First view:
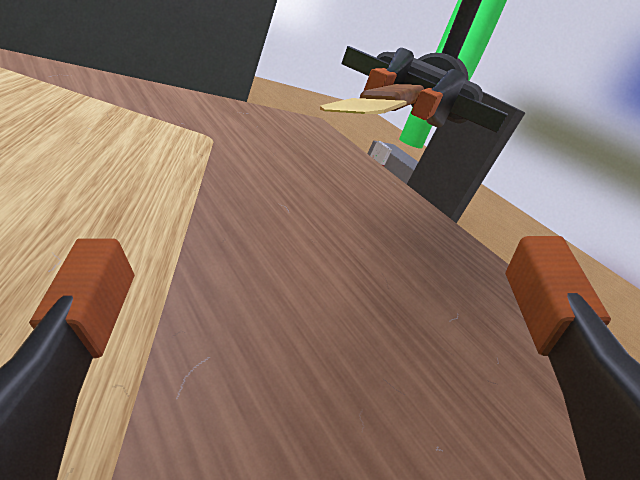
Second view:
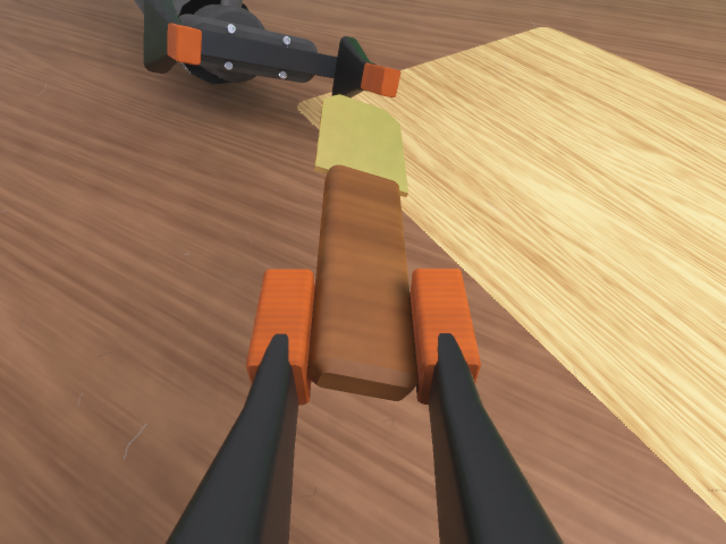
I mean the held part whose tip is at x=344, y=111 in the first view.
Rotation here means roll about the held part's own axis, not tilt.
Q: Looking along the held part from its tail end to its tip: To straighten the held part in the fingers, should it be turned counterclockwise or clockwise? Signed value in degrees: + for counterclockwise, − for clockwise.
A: +19.7

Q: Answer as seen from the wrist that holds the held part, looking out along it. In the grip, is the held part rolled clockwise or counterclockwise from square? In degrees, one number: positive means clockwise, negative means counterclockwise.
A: +19.7

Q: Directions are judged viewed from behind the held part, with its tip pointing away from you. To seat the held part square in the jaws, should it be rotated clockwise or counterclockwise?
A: counterclockwise

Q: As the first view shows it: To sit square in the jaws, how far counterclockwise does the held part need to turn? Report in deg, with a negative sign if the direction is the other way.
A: -19.7
